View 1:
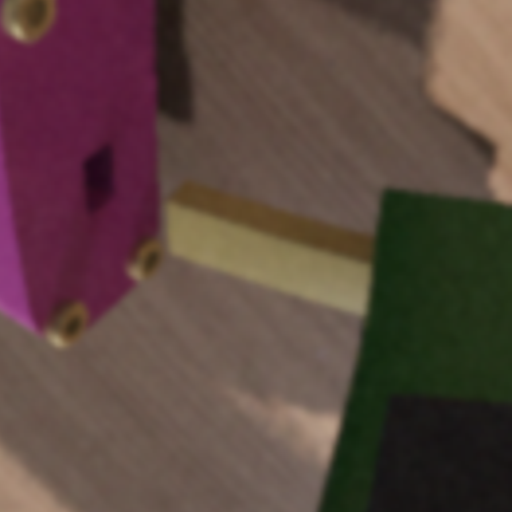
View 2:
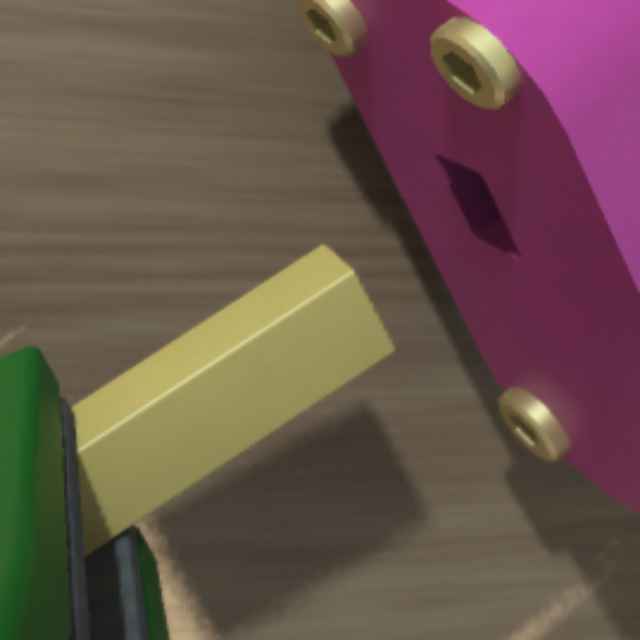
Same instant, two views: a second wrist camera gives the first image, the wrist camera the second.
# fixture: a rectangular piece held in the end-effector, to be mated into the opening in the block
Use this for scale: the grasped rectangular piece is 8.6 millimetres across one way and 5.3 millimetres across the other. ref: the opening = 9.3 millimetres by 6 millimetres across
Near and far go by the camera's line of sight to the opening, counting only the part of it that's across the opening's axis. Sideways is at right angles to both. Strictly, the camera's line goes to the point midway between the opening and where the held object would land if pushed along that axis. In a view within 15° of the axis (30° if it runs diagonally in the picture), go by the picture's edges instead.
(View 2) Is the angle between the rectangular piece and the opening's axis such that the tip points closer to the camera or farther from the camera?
Closer
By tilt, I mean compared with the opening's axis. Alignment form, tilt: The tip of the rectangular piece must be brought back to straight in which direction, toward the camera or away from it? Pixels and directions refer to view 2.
The tip must be brought back 6° away from the camera.
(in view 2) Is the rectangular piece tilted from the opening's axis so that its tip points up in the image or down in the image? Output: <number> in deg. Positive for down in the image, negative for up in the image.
4
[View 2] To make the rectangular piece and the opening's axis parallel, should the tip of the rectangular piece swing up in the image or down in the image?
Up
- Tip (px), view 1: (177, 215)
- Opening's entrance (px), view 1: (99, 179)
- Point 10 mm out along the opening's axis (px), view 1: (158, 207)
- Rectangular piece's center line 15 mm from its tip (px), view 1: (285, 251)
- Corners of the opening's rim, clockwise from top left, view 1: (82, 160), (111, 141), (116, 196), (87, 217)
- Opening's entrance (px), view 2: (477, 206)
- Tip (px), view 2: (360, 295)
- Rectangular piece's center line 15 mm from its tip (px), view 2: (209, 394)
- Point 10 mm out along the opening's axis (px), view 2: (388, 275)
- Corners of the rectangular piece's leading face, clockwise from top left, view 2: (323, 241), (355, 269), (398, 351), (365, 319)
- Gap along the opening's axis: 12.9 mm
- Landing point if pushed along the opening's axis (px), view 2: (475, 205)
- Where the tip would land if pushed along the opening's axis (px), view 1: (100, 178)
